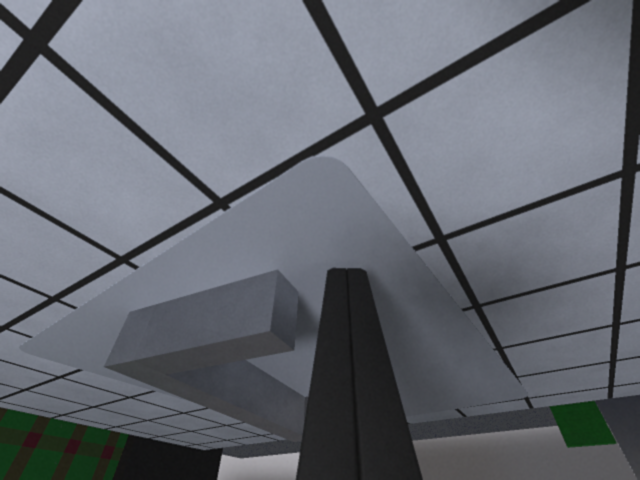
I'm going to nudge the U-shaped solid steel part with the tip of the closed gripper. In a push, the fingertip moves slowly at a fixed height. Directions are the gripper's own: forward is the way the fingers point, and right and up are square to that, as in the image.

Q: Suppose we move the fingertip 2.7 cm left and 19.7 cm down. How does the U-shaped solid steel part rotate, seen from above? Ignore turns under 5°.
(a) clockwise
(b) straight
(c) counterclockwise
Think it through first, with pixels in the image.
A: The push goes from (346, 272) to (296, 413).
In the image, it goes mostly down.
The center of mass is at (267, 386). Projected to the push's height, it's at (268, 374).
The push's line passes right of the center of mass.
Pushing down, right of the center of mass, turns it clockwise.
Answer: a

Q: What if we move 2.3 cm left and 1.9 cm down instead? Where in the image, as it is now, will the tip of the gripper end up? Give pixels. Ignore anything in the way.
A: (286, 298)
